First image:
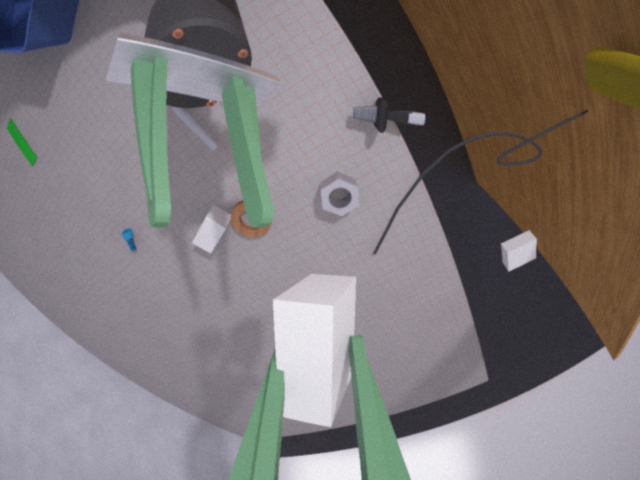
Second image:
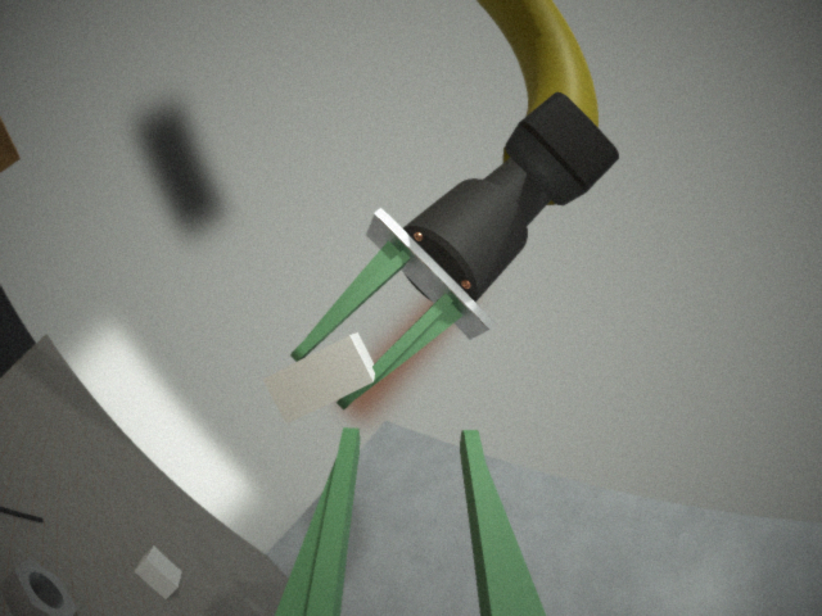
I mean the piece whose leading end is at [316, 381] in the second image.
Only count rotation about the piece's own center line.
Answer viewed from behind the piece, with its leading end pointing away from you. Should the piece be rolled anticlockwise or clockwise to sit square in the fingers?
Clockwise
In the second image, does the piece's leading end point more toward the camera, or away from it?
Toward
